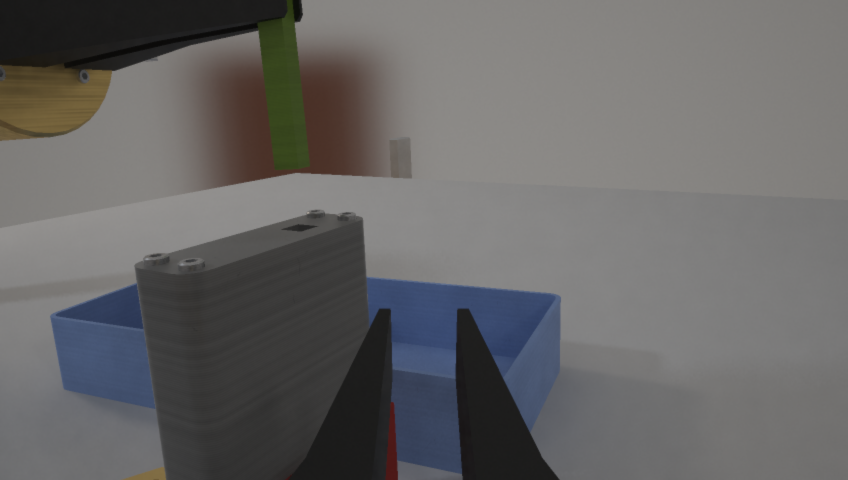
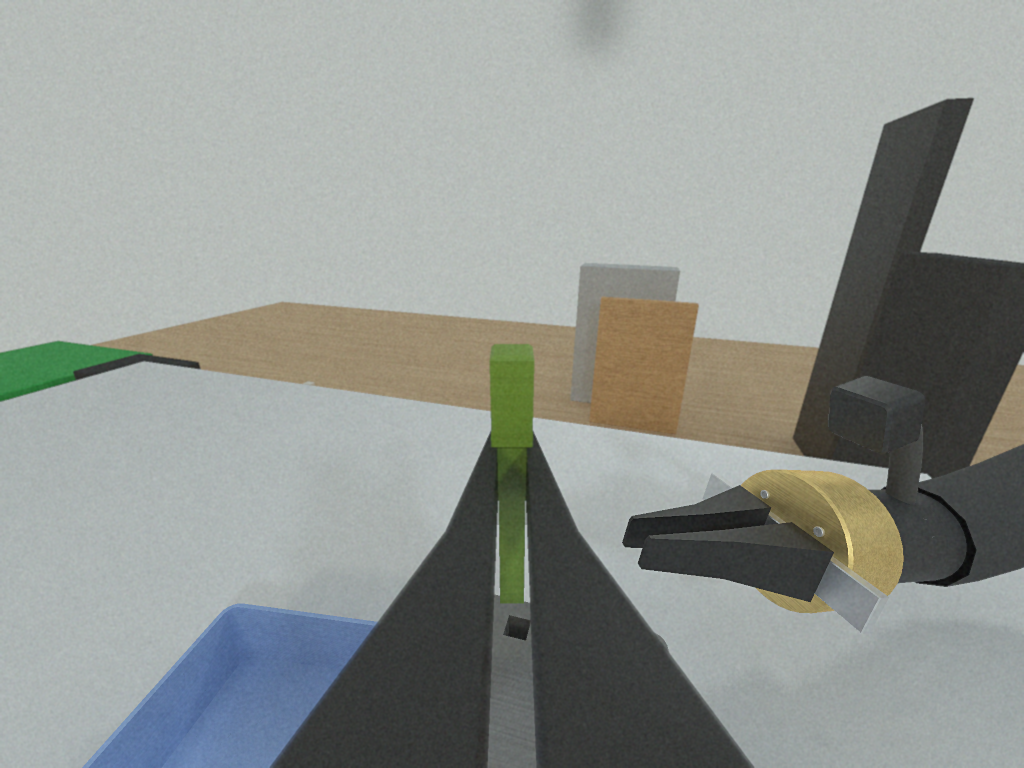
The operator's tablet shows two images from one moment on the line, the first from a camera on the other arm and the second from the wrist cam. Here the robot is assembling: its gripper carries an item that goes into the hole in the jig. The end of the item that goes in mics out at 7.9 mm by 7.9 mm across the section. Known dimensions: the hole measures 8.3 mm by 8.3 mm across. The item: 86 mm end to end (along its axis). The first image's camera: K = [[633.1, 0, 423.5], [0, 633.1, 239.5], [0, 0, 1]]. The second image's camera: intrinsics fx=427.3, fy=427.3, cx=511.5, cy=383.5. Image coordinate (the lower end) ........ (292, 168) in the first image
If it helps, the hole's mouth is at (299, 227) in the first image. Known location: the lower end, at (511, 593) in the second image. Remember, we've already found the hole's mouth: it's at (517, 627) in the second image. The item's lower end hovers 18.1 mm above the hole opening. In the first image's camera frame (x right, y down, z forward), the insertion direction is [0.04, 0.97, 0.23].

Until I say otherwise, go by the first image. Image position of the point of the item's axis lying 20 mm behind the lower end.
(285, 101)
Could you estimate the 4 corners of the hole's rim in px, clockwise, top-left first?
(280, 229), (298, 224), (318, 226), (300, 231)
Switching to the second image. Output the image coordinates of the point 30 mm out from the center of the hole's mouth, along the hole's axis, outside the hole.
(519, 561)
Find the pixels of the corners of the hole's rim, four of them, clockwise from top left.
(509, 615), (531, 620), (526, 640), (502, 634)
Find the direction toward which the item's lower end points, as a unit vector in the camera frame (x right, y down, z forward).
[0.00, 0.92, 0.40]
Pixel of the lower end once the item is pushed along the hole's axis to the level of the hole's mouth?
(511, 631)
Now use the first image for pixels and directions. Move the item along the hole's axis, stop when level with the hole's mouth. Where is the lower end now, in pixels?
(297, 226)
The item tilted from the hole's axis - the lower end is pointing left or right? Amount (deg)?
right, 2°
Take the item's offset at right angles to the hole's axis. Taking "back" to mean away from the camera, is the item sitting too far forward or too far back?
too far back
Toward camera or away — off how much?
2.8 mm away from the camera.
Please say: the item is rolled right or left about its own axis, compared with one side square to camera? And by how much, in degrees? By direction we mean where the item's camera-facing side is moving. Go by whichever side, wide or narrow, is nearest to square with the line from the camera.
left, 28°
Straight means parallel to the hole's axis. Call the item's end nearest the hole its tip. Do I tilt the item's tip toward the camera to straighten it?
No.
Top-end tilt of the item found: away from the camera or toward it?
The top end is tilted 2° away from the camera.
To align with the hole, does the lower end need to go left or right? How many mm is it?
right, 0.5 mm
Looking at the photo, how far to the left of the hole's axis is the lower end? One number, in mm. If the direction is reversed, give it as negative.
+0.5
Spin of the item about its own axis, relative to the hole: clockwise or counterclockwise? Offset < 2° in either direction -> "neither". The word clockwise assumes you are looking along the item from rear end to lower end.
counterclockwise
